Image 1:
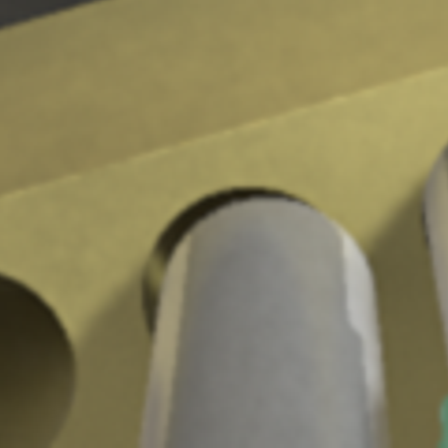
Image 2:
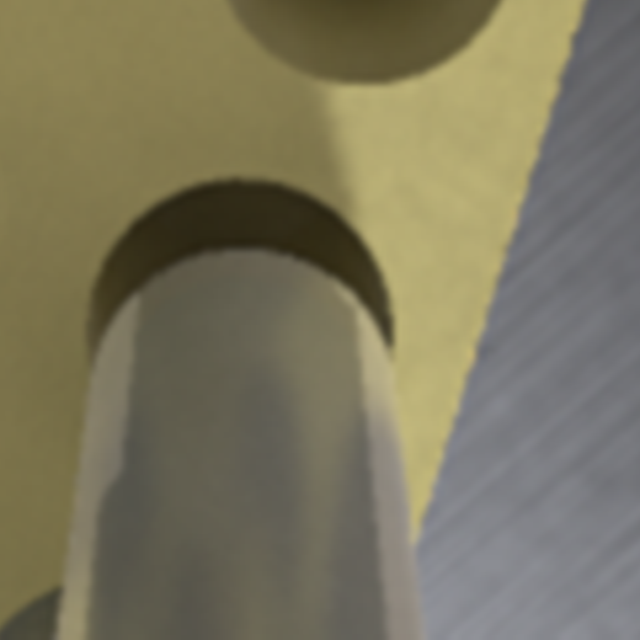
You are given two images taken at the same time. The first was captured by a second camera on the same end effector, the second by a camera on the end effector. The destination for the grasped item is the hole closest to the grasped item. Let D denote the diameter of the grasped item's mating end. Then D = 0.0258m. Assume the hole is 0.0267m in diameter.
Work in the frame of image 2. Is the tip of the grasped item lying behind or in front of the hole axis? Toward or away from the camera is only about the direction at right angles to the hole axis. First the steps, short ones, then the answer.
Image 2: tip at (242, 397), hole at (240, 331)
Image 1: tip at (268, 302), hole at (249, 293)
Let g be the gap along the axis, d the offset away from image 2's camera, and s the offset to the right in image 2
s ≈ 0.1 mm
In image 2 it looks 5.2 mm out along the axis: 0.38 g + 0.93 d = 5.2
In image 1 it looks 0.8 mm out along the axis: 0.4 g - 0.56 d - 0.73 s = 0.8
Solving: g = 6.4 mm, d = 3.0 mm
So: behind
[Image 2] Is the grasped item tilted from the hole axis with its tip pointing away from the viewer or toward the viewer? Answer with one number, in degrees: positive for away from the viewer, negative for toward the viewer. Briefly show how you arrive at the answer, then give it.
Tip at (242, 397)
30 mm back along its center line: (241, 573)
If it were straight, that would be at (245, 574)
The difference has a component of 0.6 px toward the viewer
At about 13.55 px/mm, that's 0.6 / 13.55 = 0.0 mm
Its tail end leans asin(0.0 / 30) = 0° that way
So: 0
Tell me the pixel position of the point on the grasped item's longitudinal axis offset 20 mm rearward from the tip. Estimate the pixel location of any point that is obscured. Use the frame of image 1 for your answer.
(266, 382)
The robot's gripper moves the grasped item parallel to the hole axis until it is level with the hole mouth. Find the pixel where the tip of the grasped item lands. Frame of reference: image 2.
(242, 365)
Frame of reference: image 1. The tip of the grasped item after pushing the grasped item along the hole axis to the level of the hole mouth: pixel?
(268, 279)
